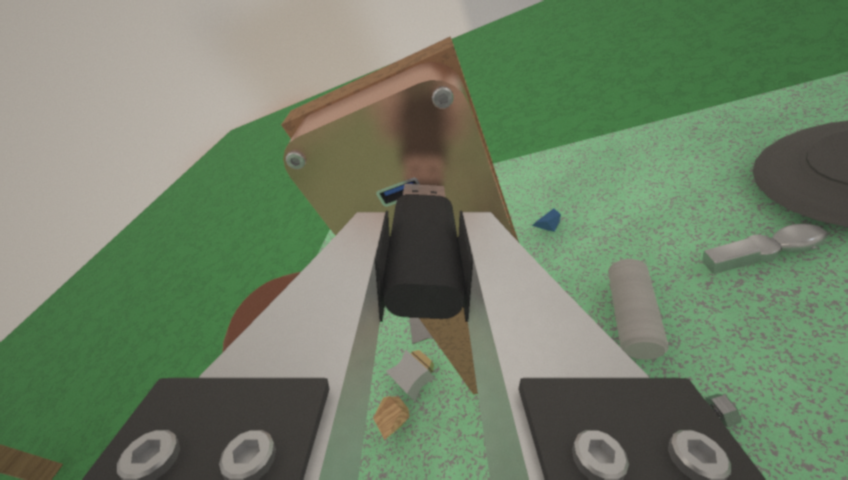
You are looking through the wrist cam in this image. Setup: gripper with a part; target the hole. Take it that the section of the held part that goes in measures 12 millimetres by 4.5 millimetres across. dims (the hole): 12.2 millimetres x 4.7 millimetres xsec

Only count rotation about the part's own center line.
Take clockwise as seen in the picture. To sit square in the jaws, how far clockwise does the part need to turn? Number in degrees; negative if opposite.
-4

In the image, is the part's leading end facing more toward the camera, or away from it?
away

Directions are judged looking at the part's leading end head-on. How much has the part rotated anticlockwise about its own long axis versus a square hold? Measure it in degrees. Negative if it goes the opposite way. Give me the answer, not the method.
4

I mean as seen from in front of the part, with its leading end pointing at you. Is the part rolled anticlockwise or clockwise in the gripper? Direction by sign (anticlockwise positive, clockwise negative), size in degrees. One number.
4
